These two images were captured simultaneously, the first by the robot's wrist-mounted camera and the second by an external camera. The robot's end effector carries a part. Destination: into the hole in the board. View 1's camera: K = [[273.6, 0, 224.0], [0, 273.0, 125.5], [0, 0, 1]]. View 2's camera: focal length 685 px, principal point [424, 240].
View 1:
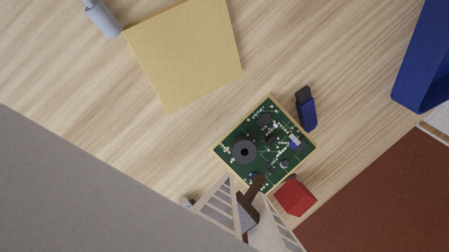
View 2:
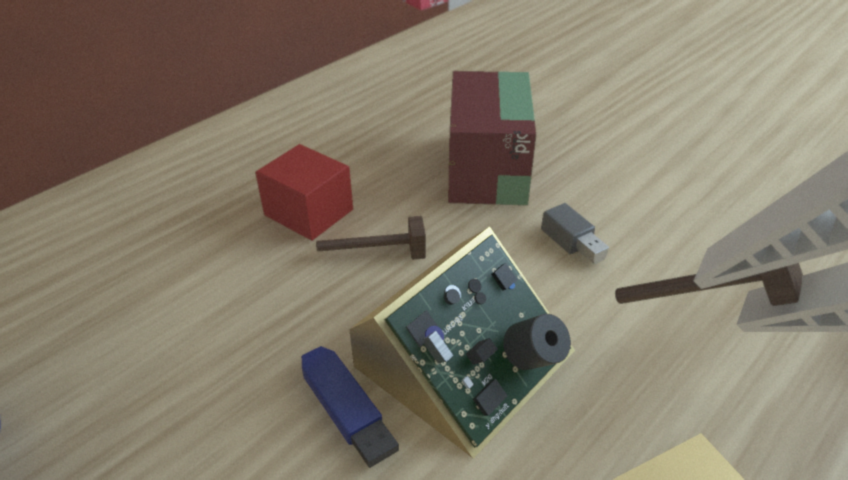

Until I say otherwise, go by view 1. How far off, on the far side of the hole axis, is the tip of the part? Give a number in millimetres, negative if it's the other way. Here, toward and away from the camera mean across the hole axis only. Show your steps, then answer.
View 1: tip at [261, 178], hole at [244, 152]
View 2: tip at [618, 296], hole at [551, 338]
Let g be the gap along the axis, d the offset away from view 1's camera, and s the offset to the right in view 1
s ≈ 4.6 mm
In view 1 it looks 16.6 mm out along the axis: 0.26 g + 0.96 d - 0.04 s = 16.6
In view 2 it looks 22.6 mm out along the axis: 0.65 g + 0.02 d - 0.76 s = 22.6
Solving: g = 39.9 mm, d = 6.7 mm
=> +6.7
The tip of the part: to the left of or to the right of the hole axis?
right
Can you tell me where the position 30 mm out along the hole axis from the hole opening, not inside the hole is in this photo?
[248, 164]
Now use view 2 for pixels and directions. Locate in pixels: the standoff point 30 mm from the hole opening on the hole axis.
[611, 321]
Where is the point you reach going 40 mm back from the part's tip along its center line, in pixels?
[758, 271]
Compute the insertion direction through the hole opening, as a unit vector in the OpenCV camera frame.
[-0.47, 0.29, 0.83]
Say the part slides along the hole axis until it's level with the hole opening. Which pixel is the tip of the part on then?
[536, 322]
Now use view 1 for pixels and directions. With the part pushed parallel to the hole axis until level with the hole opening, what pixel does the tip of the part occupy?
[253, 158]
